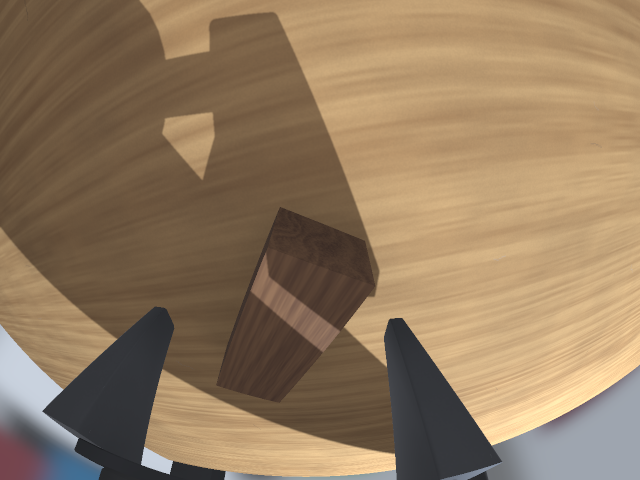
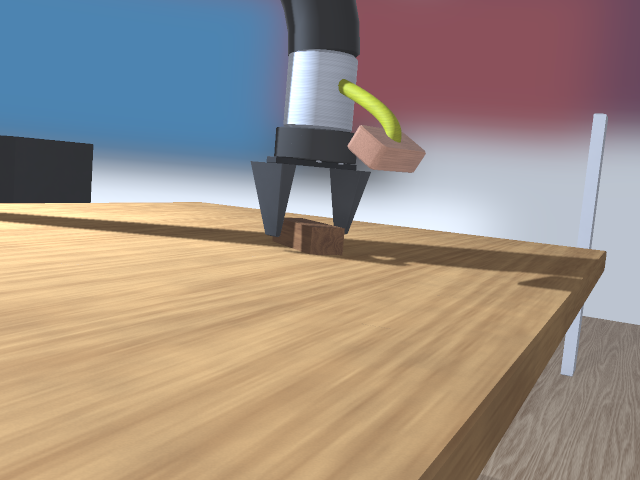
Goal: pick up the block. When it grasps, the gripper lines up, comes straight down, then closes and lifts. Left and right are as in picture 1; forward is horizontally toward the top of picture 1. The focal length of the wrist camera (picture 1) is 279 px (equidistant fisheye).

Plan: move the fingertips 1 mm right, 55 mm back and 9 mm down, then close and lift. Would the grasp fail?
Yes.

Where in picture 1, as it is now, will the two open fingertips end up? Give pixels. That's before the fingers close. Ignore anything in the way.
[209, 366] and [370, 374]

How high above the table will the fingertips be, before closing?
4 mm
